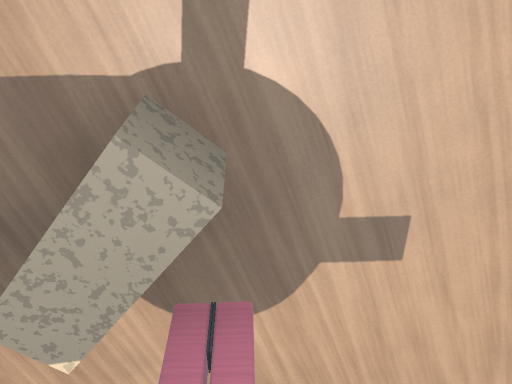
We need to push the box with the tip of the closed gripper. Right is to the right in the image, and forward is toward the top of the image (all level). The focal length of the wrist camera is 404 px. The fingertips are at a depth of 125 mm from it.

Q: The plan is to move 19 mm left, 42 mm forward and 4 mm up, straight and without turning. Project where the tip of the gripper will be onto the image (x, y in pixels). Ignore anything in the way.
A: (127, 205)

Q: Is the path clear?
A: No

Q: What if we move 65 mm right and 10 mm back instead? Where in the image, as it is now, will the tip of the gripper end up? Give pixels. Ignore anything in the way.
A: (414, 331)
